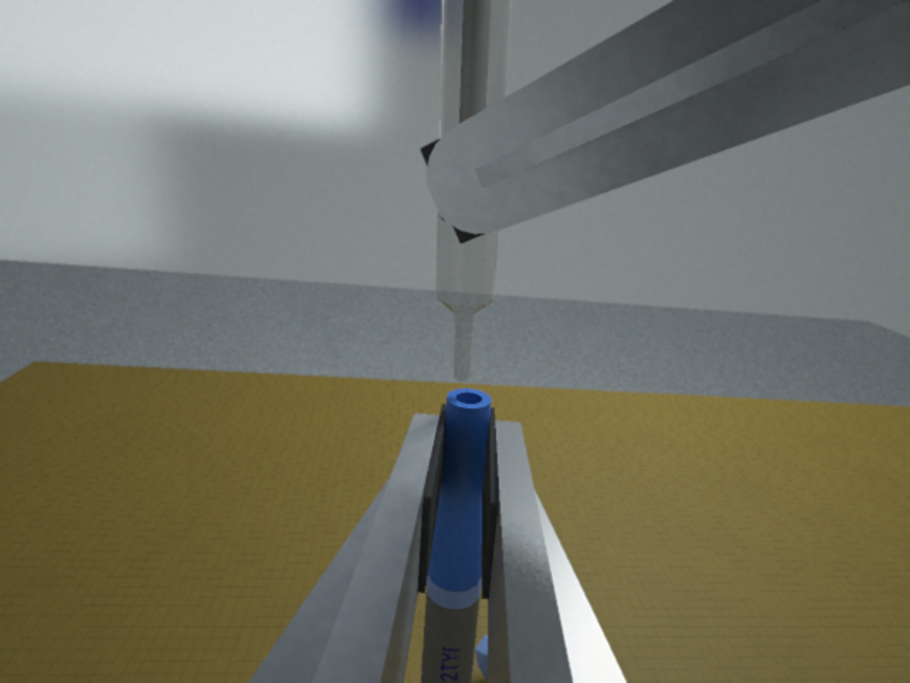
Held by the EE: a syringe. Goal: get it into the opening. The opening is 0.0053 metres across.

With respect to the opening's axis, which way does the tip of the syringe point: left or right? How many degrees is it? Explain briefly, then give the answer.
Tip at (461, 377)
50 mm back along its center line: (472, 102)
If it were straight, that would be at (482, 102)
The difference has a component of 9.4 px left
At about 6.0 px/mm, that's 9.4 / 6.0 = 1.6 mm
Its tail end leans asin(1.6 / 50) = 2° that way, so its tip points right
Answer: right, 2°
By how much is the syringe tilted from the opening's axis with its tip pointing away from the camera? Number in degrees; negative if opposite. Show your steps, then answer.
If it were straight, the syringe would be seen about 66° from end-on
It's seen about 67° from end-on
Its tail end leans 67 - 66 = 1° away from the camera, so its tip points towards the camera
Answer: -1
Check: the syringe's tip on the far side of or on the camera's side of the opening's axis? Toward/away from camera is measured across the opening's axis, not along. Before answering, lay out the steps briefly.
Tip at (461, 377), opening at (469, 398)
Gap along the axis ≈ 3.3 mm
Pushed straight in, it lands at (460, 393)
Its miss has a component of 4.2 px away from the camera
Scale that way ≈ 2.18 px/mm
Offset = 4.2 / 2.18 = 1.9 mm
Answer: far side
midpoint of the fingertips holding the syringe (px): (448, 194)
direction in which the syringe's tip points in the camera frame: [-0.03, 0.94, 0.33]
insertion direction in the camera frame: [-0.06, 0.94, 0.34]
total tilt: 2°
